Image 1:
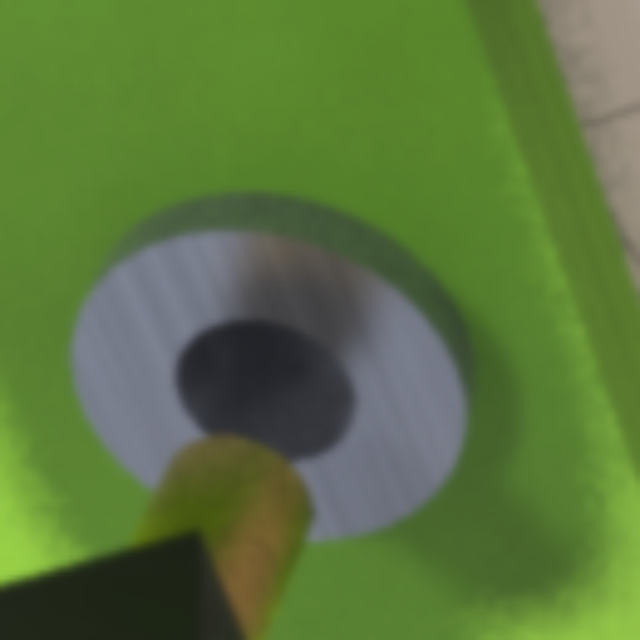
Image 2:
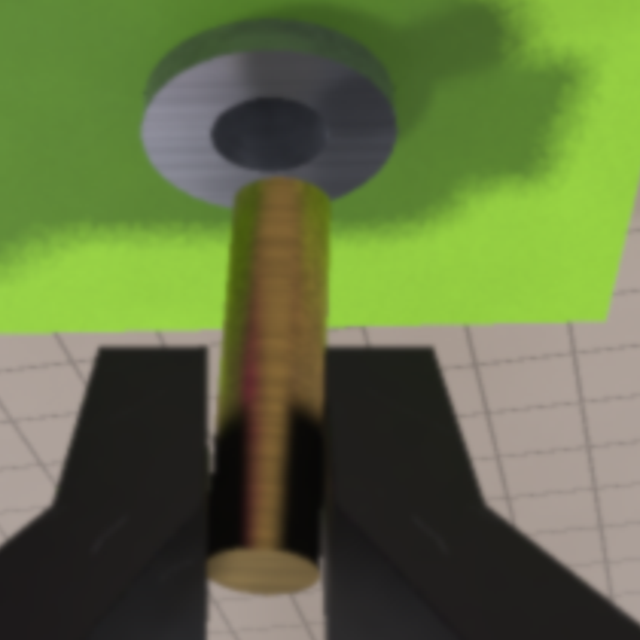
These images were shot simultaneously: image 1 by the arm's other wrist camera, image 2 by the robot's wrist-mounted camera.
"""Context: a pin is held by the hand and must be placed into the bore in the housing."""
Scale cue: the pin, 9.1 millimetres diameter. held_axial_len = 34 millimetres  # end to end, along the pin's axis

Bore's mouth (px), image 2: (269, 135)
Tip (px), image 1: (238, 498)
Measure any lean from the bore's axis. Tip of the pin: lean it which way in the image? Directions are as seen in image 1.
Left
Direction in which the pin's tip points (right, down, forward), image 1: [0.34, -0.52, 0.79]
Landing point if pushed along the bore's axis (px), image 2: (280, 135)
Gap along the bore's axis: 8 mm
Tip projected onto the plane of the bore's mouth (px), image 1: (269, 405)
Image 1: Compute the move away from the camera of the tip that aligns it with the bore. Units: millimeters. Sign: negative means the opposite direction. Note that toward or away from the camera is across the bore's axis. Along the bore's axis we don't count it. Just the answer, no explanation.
-1
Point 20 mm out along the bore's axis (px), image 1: (184, 631)
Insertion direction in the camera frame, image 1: [0.28, -0.56, 0.78]
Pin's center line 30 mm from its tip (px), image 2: (264, 521)
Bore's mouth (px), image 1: (264, 392)
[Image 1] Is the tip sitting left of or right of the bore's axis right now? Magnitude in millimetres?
Right, 1 mm
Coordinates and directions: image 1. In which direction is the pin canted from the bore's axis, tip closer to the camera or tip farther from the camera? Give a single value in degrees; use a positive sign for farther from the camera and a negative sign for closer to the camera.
2
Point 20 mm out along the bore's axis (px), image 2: (272, 315)
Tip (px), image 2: (282, 205)
